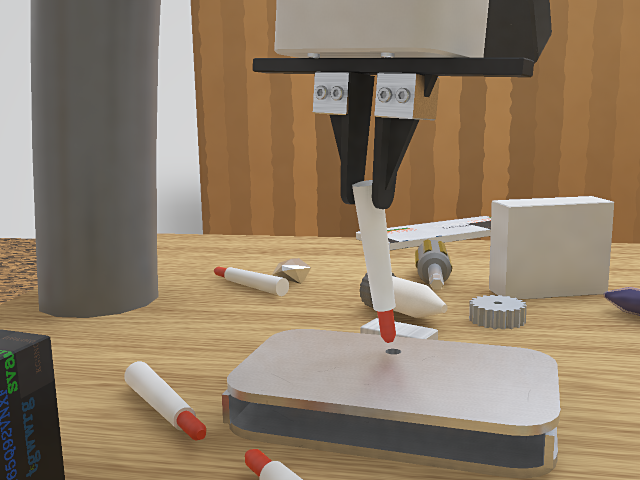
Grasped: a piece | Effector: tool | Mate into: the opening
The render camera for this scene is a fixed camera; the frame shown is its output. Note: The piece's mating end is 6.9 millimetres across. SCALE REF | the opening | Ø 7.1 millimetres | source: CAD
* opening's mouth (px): (393, 351)
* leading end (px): (389, 340)
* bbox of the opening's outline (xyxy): [385, 348, 401, 354]
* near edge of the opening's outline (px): (393, 354)
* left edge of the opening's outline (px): (385, 351)
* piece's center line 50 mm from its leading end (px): (373, 232)
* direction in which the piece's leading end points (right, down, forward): [0.16, 0.95, 0.25]
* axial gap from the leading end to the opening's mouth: 4.8 mm
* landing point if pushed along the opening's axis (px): (389, 351)
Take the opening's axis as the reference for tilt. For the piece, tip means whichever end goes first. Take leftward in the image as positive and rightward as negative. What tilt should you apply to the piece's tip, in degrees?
8°
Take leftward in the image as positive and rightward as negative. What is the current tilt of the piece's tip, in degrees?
-8°
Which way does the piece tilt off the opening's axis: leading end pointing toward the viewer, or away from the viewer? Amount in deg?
away, 4 deg
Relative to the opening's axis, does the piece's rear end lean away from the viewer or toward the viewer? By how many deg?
toward, 4 deg
